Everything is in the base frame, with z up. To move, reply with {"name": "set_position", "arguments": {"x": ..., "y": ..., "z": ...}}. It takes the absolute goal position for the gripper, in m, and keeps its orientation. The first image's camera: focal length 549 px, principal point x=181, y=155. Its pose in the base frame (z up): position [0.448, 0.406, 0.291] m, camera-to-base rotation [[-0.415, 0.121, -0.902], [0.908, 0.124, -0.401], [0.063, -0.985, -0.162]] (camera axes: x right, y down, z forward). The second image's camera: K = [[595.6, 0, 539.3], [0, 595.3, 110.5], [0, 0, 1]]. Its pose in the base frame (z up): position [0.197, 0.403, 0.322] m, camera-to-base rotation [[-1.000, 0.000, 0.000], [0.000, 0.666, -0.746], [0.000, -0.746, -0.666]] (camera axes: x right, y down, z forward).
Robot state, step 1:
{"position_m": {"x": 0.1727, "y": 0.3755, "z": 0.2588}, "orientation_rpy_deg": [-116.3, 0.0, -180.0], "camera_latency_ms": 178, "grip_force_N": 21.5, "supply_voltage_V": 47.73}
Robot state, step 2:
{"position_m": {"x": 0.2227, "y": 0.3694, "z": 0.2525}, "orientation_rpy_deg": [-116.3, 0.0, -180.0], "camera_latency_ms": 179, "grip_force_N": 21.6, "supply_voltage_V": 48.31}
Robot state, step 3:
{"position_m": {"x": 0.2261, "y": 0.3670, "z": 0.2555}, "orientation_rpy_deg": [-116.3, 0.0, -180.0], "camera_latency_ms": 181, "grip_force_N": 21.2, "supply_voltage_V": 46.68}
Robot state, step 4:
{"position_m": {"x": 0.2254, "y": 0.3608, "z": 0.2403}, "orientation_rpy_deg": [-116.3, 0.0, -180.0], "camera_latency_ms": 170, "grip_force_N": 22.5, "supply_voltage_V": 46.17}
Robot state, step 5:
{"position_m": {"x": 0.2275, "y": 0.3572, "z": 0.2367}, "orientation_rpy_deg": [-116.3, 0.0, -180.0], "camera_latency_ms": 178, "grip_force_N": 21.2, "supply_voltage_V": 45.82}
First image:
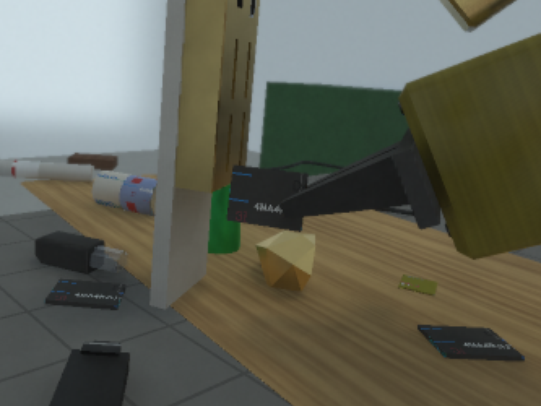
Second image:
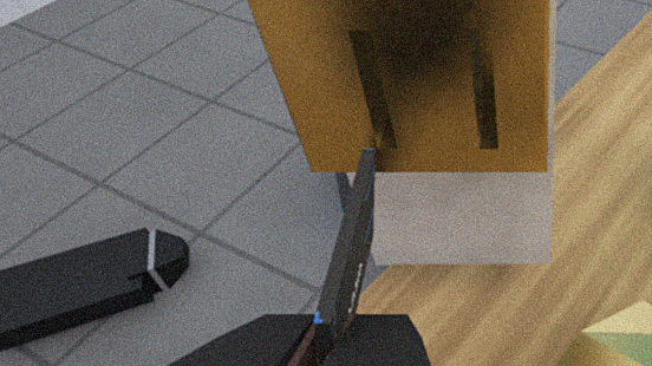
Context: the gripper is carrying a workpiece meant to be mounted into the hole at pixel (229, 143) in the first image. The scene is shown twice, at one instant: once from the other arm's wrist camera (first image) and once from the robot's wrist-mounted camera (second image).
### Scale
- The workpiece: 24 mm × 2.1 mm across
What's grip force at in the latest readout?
21.2 N
